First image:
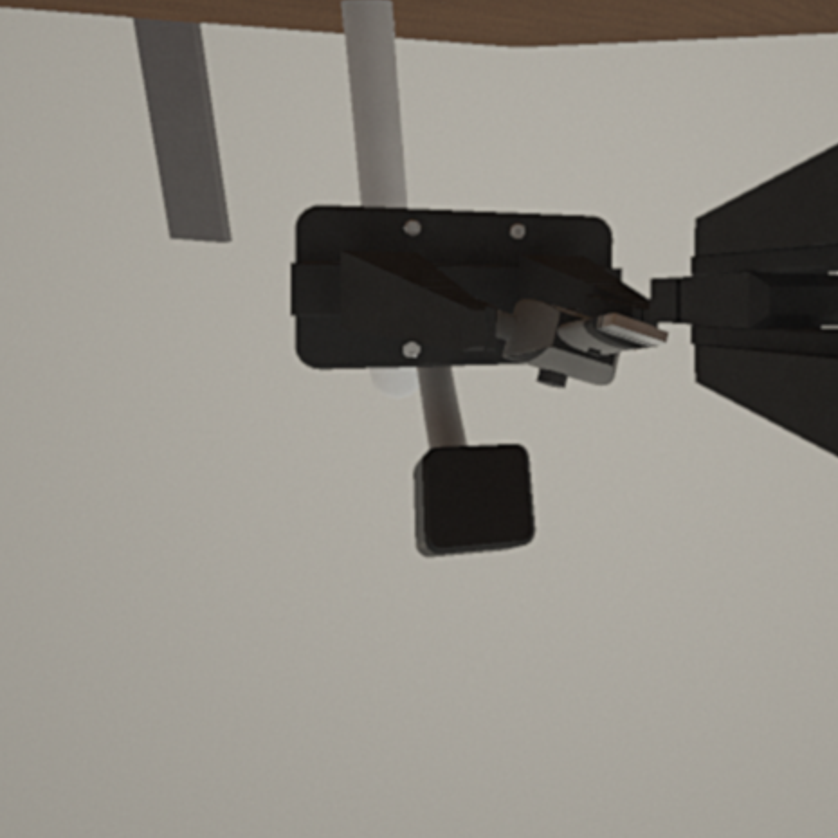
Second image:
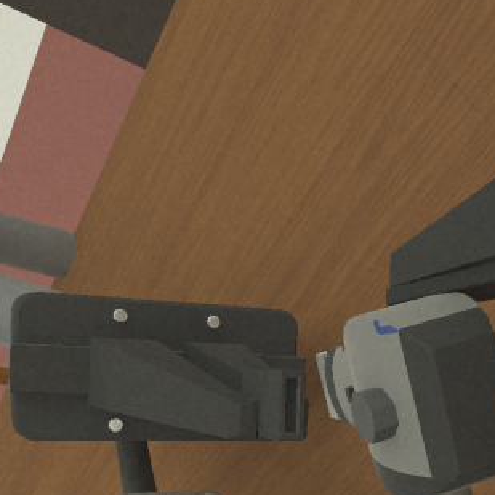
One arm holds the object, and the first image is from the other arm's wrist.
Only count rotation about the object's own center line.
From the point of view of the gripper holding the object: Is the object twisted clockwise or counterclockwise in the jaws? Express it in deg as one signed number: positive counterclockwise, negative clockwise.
17
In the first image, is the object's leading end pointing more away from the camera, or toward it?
Toward
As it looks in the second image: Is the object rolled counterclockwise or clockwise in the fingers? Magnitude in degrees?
Counterclockwise, 17 degrees
